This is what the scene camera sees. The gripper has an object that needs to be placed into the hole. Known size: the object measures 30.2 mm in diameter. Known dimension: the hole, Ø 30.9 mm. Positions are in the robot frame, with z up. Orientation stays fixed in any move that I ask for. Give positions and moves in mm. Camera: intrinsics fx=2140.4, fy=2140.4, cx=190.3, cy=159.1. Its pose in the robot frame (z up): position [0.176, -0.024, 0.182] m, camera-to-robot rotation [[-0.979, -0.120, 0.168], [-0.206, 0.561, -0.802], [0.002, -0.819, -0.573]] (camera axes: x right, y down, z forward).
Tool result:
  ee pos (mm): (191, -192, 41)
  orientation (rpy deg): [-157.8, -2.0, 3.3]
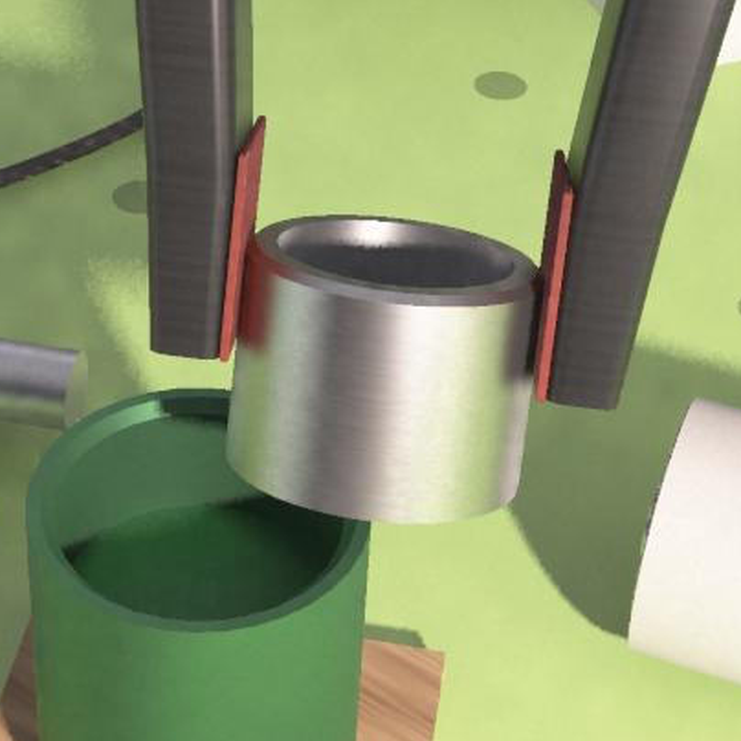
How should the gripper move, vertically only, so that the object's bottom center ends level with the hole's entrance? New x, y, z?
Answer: (191, -192, 34)
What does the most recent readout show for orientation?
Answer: [-157.8, -2.0, 3.3]
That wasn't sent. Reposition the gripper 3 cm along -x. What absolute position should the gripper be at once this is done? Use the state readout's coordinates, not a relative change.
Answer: (161, -192, 41)
